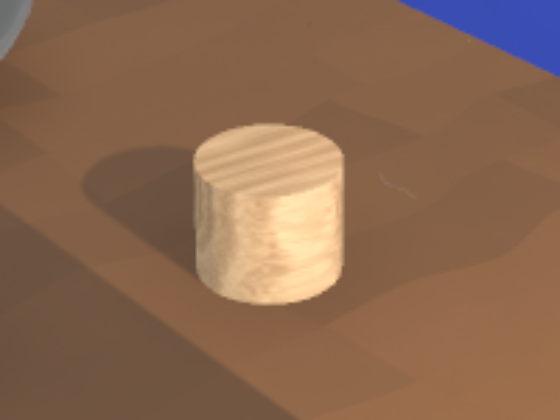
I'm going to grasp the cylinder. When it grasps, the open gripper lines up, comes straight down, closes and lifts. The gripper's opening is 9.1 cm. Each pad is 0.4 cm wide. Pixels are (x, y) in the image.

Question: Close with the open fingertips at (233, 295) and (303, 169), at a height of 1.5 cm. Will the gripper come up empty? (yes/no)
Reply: no
